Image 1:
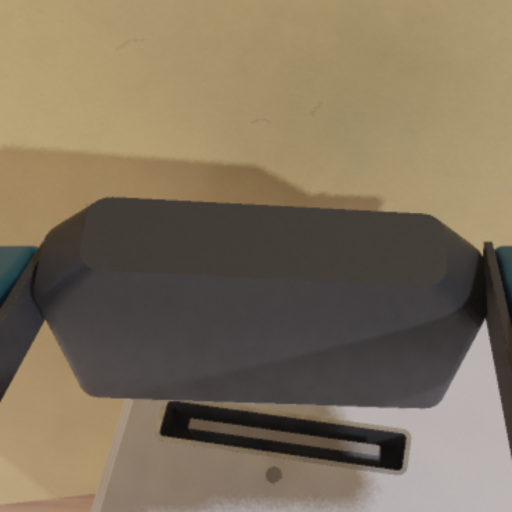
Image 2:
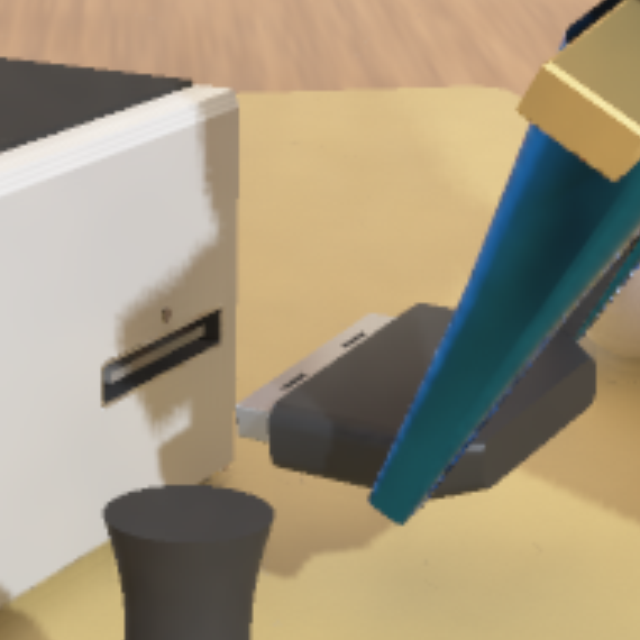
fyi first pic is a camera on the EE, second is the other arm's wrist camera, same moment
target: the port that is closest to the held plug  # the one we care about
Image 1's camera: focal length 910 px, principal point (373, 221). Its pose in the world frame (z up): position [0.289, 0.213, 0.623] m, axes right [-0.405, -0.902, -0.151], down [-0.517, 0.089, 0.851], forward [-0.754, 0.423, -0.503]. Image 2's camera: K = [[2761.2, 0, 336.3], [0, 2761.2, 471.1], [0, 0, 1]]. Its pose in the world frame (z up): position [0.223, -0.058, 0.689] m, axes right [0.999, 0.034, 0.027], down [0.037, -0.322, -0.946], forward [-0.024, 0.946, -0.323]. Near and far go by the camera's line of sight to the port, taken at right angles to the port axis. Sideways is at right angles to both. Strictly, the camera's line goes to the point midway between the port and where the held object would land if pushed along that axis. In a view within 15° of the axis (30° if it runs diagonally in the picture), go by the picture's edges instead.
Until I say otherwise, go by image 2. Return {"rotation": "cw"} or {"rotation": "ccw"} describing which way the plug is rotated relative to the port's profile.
{"rotation": "ccw"}

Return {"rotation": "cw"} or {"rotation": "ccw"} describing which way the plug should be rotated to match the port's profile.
{"rotation": "cw"}

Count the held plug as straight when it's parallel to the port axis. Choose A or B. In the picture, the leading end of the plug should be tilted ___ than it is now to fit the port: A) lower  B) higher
A

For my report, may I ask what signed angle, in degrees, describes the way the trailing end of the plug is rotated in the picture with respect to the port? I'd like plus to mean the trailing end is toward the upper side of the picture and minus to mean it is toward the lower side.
-2°

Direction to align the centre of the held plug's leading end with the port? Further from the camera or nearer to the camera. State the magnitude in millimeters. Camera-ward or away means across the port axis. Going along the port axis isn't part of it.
1 mm further

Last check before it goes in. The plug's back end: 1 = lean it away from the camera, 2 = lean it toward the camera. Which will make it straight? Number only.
1

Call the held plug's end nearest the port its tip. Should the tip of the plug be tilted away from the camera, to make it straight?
No

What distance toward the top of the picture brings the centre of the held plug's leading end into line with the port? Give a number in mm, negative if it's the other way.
-1

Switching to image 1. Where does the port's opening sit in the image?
(282, 434)

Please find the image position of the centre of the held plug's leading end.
(266, 385)

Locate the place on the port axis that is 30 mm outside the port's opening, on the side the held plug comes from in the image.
(249, 340)

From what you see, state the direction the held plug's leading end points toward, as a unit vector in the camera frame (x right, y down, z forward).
[-0.11, 0.49, 0.86]

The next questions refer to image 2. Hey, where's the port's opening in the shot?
(164, 354)

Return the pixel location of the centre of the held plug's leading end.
(305, 372)

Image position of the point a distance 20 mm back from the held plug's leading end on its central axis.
(445, 401)

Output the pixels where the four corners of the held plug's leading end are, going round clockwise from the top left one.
(233, 404), (370, 311), (371, 342), (236, 437)

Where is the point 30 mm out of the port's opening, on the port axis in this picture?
(381, 389)

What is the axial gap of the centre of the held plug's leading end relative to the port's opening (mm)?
20

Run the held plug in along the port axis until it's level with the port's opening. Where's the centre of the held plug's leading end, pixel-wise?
(162, 349)

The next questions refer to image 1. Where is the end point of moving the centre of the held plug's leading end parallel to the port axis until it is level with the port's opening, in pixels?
(285, 441)

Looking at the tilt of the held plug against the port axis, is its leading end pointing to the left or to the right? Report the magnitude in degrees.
6° left

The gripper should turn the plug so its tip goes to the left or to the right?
So the tip goes to the right.

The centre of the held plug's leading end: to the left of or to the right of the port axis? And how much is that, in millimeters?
0 mm
